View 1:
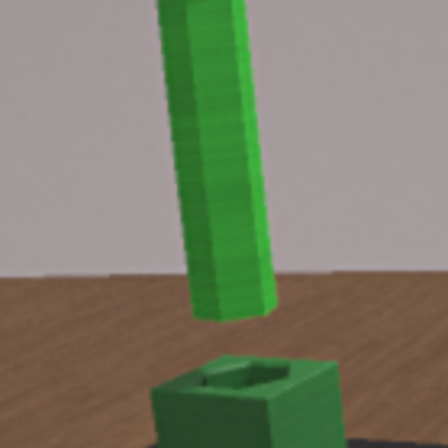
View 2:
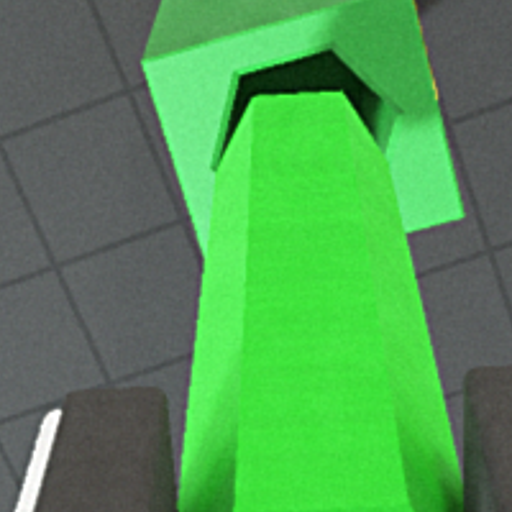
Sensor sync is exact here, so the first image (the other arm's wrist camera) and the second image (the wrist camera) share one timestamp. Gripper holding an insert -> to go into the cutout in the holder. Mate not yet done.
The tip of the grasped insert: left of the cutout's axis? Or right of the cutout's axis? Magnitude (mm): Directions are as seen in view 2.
Left, 0.9 mm

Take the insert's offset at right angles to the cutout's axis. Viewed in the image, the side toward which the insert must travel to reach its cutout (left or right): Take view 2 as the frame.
Right

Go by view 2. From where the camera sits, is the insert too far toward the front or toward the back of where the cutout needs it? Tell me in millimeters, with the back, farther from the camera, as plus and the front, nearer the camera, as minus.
-1.2 mm

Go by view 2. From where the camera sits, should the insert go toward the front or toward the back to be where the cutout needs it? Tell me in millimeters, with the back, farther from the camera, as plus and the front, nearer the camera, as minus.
+1.2 mm

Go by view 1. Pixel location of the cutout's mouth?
(244, 374)

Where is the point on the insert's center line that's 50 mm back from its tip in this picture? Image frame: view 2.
(310, 317)

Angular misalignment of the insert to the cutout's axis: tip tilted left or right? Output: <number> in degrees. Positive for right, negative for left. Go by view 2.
0

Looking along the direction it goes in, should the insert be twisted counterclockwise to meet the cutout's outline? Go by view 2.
Yes.

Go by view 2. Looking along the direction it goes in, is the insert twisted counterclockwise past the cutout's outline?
No.

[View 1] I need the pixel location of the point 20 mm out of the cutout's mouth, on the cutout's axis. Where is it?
(235, 298)

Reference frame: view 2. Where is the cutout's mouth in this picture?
(307, 141)

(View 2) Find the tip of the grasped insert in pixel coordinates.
(301, 168)

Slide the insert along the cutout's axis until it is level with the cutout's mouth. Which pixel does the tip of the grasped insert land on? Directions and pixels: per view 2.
(299, 132)

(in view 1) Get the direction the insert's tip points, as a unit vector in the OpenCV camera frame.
[0.09, 0.95, 0.29]

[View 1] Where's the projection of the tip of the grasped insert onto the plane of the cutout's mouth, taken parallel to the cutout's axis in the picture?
(243, 376)

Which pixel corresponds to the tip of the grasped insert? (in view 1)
(235, 311)

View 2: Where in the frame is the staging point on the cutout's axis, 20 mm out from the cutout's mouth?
(310, 185)
